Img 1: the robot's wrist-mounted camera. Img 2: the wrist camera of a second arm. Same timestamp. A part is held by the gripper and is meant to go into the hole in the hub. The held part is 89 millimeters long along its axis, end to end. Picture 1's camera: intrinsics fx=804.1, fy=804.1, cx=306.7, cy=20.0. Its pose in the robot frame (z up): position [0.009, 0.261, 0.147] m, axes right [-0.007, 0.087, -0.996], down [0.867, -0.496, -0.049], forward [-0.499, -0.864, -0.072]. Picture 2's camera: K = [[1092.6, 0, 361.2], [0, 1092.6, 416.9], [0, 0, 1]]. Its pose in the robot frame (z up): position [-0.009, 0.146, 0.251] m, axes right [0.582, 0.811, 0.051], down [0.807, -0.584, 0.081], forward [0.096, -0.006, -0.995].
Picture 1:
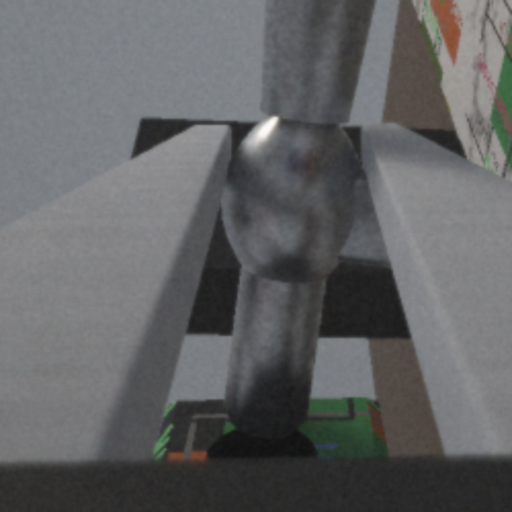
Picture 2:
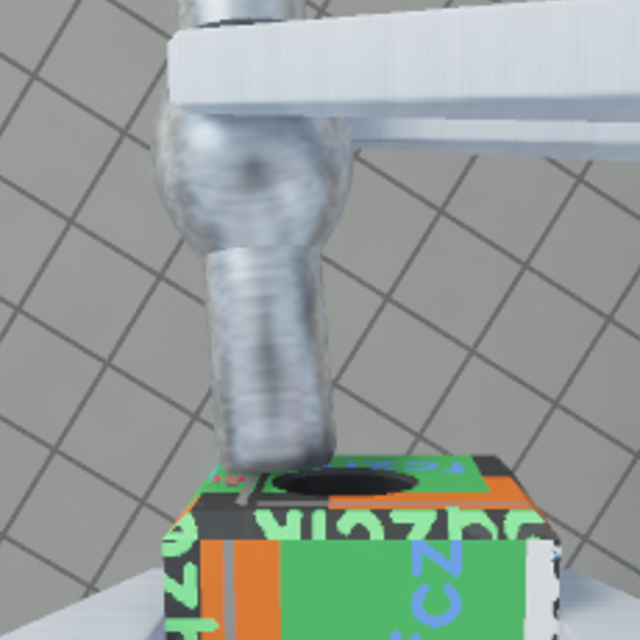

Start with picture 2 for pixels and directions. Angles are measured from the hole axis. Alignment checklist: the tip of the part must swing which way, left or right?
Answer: left
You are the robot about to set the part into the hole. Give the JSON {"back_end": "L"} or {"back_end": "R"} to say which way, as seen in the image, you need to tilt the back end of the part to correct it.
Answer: {"back_end": "R"}
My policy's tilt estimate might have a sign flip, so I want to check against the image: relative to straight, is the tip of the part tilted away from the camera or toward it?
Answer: The tip is tilted toward the camera.
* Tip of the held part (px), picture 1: (264, 418)
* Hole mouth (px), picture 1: (261, 457)
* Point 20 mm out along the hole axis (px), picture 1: (259, 311)
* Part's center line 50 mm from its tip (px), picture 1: (311, 65)
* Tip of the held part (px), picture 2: (278, 469)
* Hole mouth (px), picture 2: (345, 481)
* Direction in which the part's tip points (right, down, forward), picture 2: [0.08, 1.00, 0.00]
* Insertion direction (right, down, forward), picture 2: [0.00, 0.99, 0.14]
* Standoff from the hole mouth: 1.2 mm
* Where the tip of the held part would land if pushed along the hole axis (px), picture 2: (278, 481)
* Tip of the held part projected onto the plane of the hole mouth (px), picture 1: (264, 426)
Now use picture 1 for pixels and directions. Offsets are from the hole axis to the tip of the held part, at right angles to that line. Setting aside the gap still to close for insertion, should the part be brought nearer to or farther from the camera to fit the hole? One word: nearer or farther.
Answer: nearer
